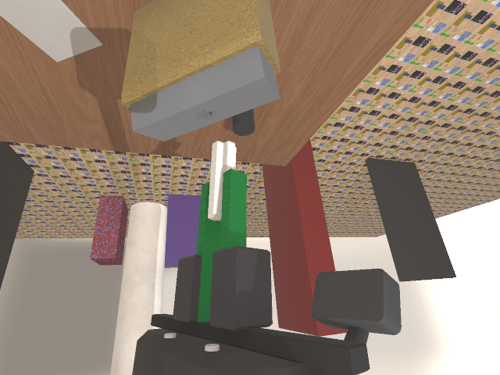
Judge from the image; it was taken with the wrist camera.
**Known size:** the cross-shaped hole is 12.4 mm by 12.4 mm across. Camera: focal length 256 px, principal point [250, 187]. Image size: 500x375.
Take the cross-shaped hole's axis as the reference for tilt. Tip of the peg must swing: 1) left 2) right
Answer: 1
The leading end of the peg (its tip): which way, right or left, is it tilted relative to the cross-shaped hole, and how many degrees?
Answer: Right, 12°
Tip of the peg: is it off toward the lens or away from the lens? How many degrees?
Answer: Away from the lens, 3°
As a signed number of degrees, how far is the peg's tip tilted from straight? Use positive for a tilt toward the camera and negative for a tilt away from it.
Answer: -3°
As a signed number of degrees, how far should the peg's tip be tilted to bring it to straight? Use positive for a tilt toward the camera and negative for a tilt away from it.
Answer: +3°
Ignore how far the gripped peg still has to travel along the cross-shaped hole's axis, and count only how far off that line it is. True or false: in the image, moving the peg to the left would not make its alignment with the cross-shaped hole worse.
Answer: True
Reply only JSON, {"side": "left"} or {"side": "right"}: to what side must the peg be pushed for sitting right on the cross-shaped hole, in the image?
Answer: {"side": "left"}
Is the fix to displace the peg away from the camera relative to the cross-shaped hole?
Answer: Yes
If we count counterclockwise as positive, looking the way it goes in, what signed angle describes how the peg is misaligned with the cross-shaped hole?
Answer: 25°
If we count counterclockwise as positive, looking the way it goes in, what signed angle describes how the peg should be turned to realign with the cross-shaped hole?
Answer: -25°
